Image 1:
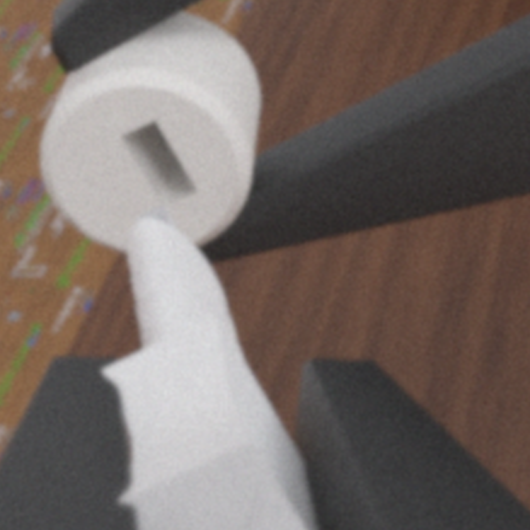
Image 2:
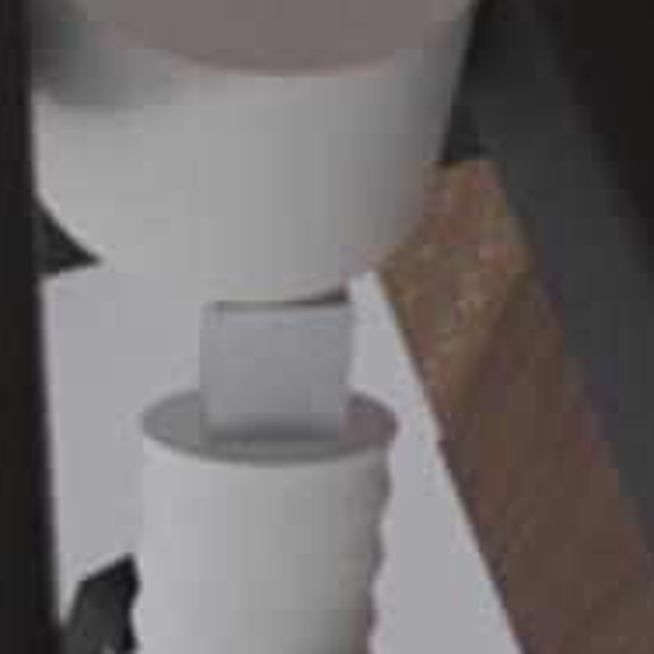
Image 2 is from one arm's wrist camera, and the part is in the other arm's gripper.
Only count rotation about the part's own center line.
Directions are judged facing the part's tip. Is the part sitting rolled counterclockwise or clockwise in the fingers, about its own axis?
Clockwise
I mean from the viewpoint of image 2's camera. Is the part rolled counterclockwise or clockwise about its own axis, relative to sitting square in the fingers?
Clockwise
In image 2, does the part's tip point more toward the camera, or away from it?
Toward
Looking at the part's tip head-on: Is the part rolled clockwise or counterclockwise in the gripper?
Clockwise
